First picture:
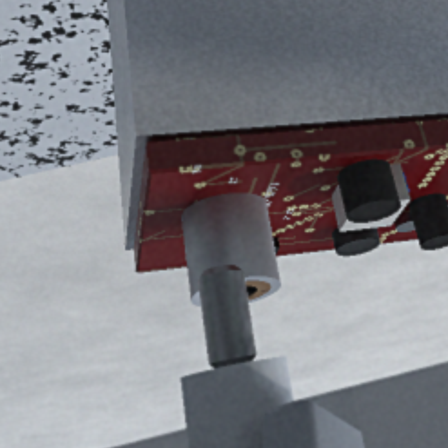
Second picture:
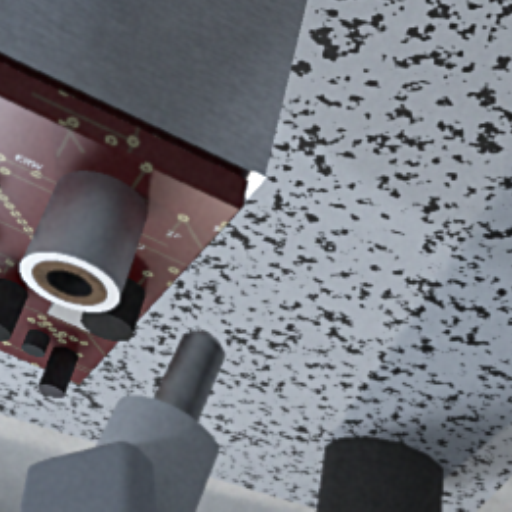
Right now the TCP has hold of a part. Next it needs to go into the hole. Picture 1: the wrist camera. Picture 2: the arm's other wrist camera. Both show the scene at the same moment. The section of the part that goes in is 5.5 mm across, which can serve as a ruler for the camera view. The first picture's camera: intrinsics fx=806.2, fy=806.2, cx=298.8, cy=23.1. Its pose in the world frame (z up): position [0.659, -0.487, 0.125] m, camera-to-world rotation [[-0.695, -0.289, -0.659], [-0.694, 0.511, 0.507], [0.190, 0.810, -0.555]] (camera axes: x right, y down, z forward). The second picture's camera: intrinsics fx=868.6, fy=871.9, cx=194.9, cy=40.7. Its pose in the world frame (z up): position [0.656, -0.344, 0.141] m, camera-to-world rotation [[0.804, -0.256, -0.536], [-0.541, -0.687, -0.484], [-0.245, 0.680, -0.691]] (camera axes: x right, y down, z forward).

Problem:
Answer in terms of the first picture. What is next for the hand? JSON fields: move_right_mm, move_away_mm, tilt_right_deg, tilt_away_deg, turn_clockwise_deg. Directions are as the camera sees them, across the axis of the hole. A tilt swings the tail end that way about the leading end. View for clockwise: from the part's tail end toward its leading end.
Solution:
{"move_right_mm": 1.6, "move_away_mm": 17.4, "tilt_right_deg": 0, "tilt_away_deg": -9, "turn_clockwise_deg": 0}
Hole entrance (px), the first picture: (236, 292)
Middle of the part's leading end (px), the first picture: (219, 268)
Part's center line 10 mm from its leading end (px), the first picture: (232, 358)
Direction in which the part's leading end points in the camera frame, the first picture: [-0.19, -0.89, 0.42]
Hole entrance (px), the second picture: (69, 283)
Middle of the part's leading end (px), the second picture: (206, 341)
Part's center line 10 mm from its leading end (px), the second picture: (171, 420)
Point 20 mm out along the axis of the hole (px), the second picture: (2, 452)
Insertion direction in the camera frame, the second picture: [0.24, -0.68, 0.69]
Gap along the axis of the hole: 2 mm
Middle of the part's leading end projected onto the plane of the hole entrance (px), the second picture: (210, 325)
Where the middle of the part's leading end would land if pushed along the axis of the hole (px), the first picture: (217, 252)
